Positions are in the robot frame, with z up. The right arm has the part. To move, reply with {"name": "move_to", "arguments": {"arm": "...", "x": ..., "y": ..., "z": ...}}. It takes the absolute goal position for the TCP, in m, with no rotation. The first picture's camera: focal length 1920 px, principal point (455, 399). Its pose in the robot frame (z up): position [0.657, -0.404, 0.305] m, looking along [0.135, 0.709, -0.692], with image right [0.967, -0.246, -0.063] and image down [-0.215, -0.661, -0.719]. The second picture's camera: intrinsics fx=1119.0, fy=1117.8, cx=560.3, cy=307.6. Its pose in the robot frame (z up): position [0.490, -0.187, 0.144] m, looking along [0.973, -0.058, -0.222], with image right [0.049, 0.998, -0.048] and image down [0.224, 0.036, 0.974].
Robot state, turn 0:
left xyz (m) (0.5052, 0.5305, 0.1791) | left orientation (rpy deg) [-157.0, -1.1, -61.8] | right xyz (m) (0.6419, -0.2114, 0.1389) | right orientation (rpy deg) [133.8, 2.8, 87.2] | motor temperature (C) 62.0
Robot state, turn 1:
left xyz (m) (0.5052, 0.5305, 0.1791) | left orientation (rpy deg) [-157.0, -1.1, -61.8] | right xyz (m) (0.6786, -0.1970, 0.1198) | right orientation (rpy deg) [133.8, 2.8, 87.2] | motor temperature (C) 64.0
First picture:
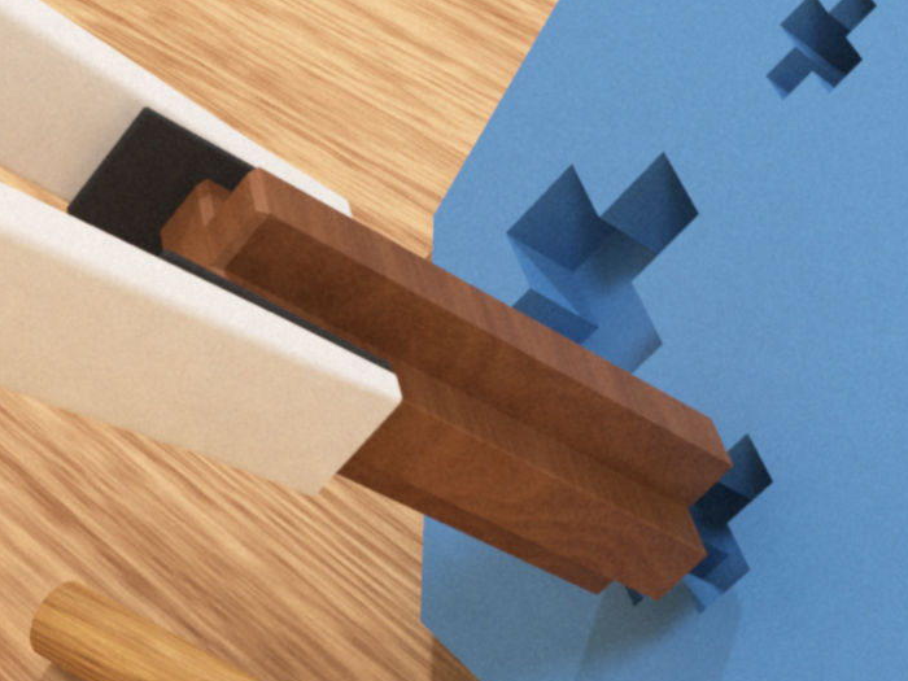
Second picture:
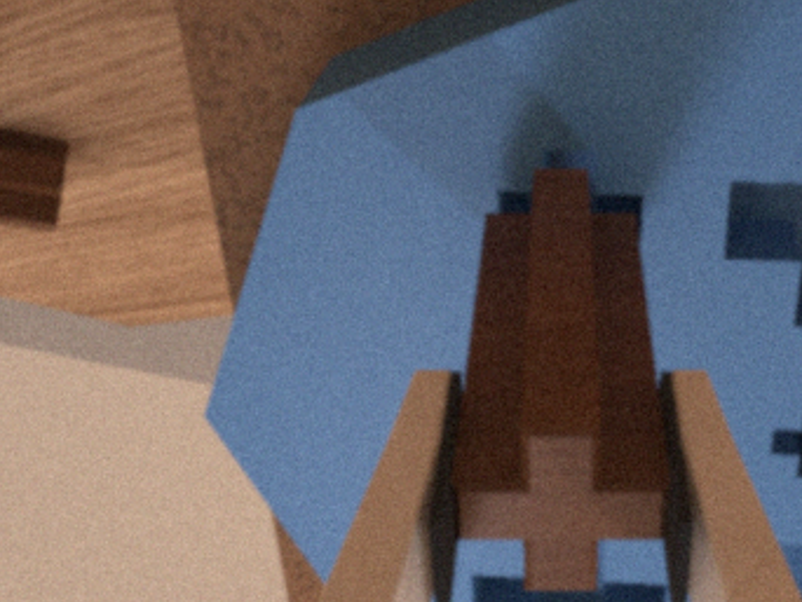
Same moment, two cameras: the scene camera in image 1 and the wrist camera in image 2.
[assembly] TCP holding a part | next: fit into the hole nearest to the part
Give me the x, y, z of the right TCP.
(0.6786, -0.1970, 0.1198)

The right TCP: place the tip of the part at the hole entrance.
{"name": "move_to", "arguments": {"arm": "right", "x": 0.6847, "y": -0.1954, "z": 0.1137}}
